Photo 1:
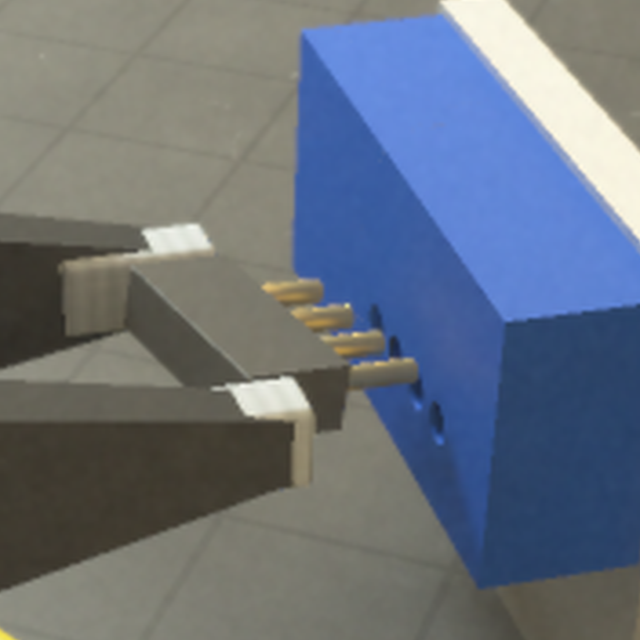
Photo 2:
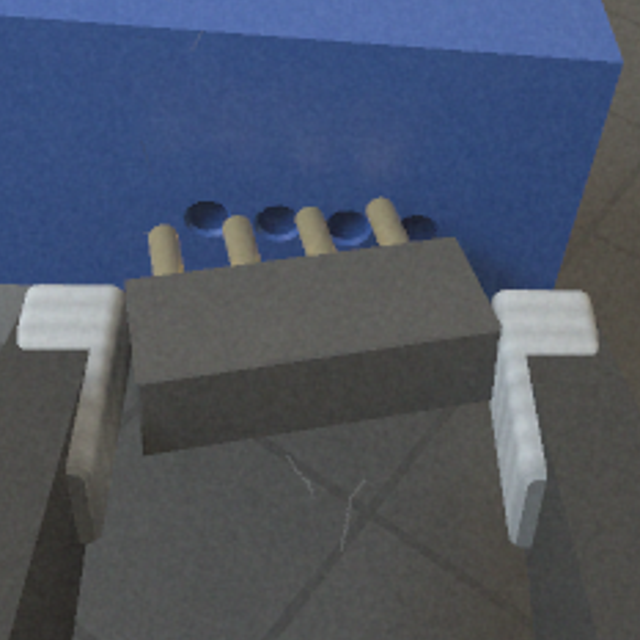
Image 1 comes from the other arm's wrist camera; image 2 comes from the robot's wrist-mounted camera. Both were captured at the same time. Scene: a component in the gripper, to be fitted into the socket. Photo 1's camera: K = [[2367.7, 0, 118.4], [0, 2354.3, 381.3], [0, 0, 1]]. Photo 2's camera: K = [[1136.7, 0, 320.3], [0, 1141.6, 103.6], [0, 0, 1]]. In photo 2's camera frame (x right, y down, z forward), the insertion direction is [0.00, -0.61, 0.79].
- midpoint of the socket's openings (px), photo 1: (405, 372)
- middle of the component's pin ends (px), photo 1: (363, 329)
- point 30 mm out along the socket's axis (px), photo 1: (179, 402)
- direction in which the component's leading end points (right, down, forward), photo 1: [0.90, -0.11, 0.42]
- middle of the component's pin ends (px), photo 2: (273, 222)
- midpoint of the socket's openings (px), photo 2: (312, 226)
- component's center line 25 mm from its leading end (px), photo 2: (321, 382)
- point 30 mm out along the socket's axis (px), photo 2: (310, 449)
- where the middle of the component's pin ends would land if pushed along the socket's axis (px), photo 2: (274, 195)
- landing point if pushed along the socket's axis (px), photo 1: (395, 325)
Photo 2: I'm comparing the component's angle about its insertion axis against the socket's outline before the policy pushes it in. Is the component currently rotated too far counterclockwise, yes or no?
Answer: Yes.
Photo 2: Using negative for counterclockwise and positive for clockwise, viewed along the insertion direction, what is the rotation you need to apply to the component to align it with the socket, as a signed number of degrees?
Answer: +4°
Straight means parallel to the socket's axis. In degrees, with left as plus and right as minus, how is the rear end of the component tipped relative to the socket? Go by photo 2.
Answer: -12°
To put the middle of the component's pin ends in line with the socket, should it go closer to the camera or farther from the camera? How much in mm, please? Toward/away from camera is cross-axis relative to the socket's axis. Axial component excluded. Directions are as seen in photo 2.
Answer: farther, 4.5 mm
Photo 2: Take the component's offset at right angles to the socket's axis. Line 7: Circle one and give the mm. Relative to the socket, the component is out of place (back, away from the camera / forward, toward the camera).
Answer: Forward, toward the camera, 4.5 mm
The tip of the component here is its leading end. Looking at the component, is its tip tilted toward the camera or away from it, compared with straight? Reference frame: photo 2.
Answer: away
